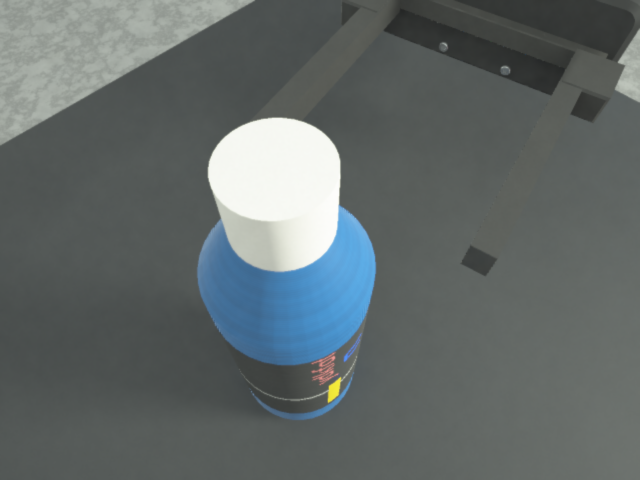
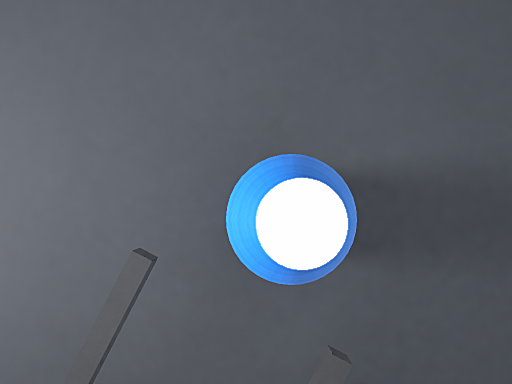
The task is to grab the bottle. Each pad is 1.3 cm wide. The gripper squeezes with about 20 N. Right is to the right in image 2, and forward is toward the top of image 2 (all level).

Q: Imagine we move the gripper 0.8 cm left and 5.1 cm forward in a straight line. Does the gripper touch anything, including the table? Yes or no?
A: Yes
